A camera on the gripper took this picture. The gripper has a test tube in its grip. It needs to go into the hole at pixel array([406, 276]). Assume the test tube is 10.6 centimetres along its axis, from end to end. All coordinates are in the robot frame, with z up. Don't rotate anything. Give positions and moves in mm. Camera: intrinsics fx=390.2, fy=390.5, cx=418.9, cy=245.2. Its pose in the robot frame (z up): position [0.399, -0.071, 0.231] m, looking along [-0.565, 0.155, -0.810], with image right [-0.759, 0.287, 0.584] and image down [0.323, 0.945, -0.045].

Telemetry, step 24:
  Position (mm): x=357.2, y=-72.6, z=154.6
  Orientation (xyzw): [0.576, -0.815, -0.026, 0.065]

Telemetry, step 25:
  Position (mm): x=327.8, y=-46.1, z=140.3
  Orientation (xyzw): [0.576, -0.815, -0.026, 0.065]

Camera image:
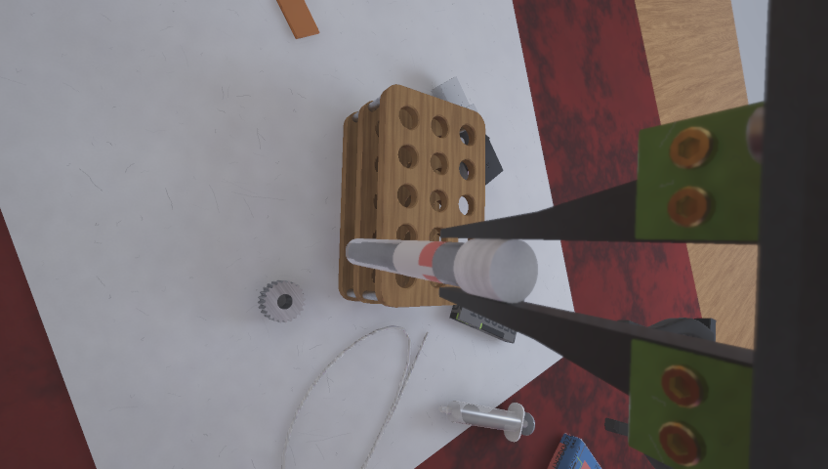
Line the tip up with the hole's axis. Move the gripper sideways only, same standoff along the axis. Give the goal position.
x=298.7, y=-22.0, z=140.3

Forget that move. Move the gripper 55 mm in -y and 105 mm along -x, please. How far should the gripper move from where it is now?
x=-105.0, y=-55.0, z=0.0

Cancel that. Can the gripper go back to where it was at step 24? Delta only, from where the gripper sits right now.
x=29.4, y=-26.5, z=14.3
